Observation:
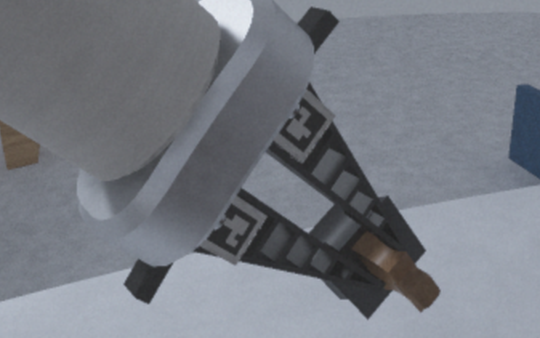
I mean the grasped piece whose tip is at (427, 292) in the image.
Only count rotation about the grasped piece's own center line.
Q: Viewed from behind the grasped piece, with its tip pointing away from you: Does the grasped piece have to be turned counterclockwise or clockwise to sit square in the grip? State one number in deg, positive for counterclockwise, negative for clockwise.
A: -10
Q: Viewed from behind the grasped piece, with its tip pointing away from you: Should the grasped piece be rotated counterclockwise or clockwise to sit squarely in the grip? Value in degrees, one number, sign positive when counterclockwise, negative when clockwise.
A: -10
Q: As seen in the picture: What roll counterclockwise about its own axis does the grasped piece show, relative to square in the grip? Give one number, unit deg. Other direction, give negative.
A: -10
